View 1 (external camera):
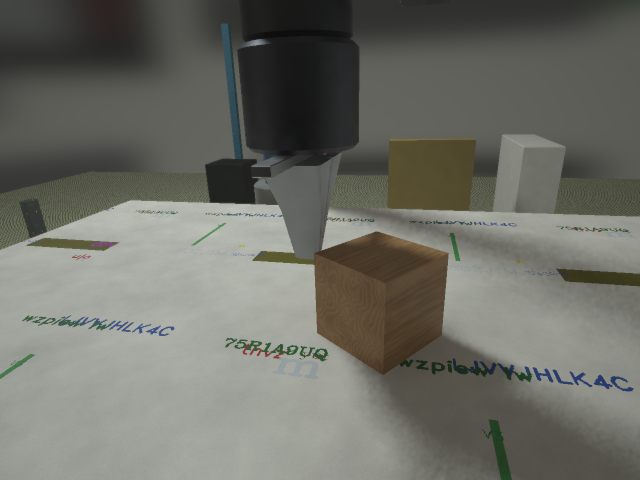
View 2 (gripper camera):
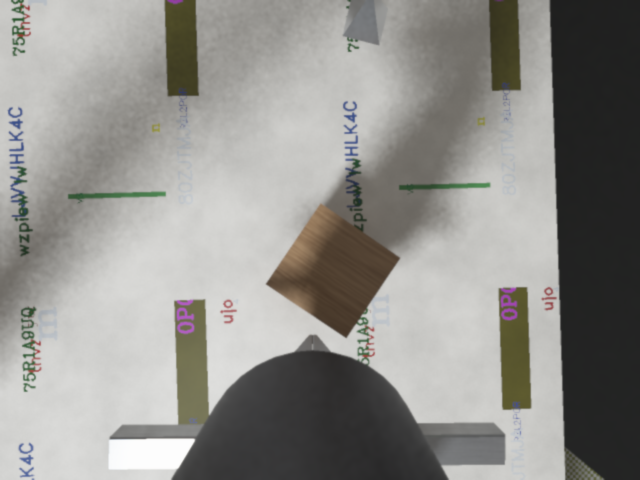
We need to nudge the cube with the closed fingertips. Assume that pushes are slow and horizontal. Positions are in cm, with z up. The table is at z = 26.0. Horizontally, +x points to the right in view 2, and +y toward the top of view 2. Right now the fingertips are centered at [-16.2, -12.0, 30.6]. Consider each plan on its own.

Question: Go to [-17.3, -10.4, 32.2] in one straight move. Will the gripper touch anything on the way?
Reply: No

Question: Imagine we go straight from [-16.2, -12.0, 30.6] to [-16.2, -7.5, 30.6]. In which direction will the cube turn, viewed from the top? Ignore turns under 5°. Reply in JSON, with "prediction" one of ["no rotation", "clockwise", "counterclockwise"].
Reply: {"prediction": "clockwise"}

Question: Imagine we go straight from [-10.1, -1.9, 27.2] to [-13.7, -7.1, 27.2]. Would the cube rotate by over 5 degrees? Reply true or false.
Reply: true

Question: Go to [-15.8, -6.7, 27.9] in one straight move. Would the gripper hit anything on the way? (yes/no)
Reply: yes

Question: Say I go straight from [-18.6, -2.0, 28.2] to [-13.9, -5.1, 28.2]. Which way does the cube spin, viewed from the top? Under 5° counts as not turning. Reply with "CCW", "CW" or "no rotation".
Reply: CW
